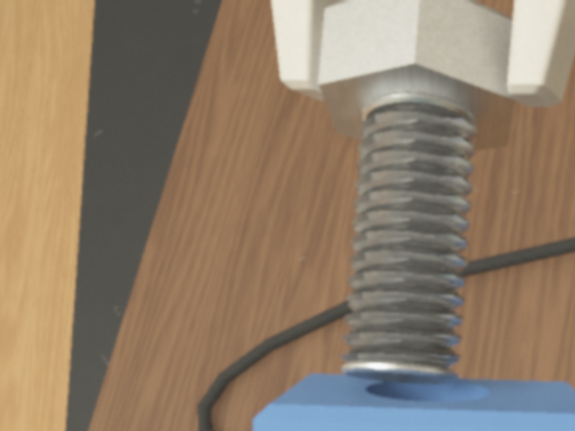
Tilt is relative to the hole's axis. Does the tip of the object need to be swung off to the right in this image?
Yes.
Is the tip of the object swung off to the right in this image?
No.
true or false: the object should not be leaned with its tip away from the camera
false
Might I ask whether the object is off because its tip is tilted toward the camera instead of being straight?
Yes
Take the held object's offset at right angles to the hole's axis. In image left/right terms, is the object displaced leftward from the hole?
Yes
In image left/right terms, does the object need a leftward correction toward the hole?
No
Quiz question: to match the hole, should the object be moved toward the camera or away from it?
Away from it
